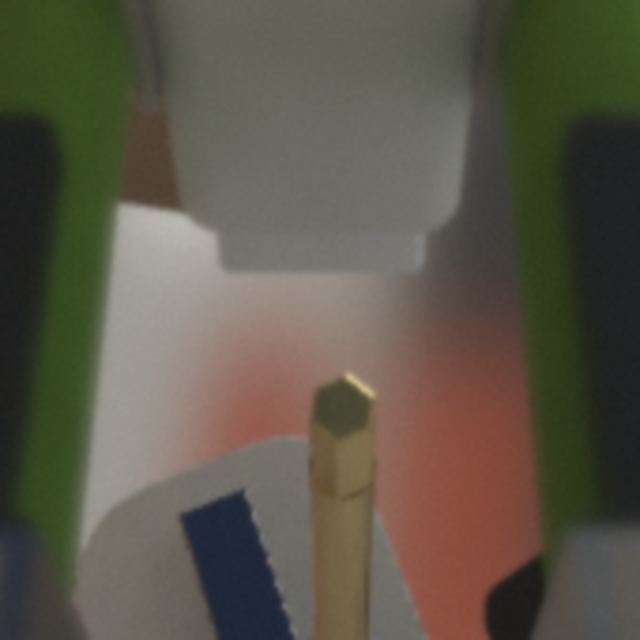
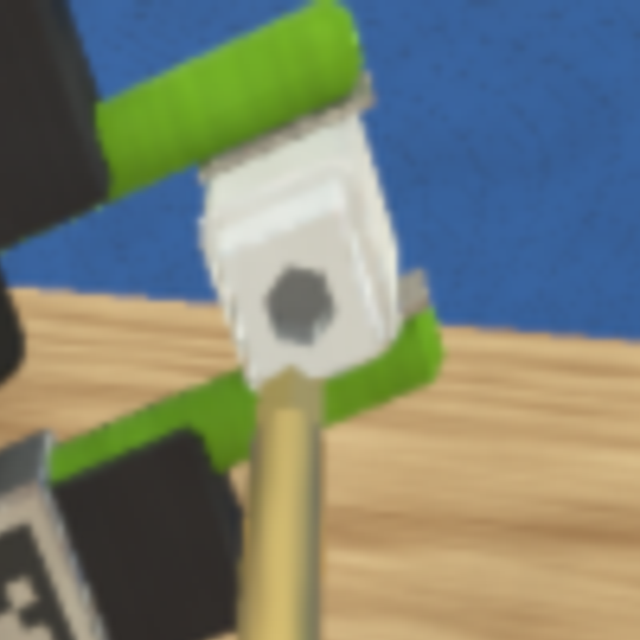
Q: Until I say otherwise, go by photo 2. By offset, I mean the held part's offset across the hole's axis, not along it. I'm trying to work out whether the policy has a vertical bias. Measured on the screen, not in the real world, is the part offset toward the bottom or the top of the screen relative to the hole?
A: Top

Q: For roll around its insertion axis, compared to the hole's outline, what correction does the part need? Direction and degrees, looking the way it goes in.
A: Counterclockwise 22°

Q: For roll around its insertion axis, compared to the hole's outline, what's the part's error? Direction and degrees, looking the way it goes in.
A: Clockwise 22°

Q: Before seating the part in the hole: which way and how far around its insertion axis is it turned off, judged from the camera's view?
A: clockwise 22°
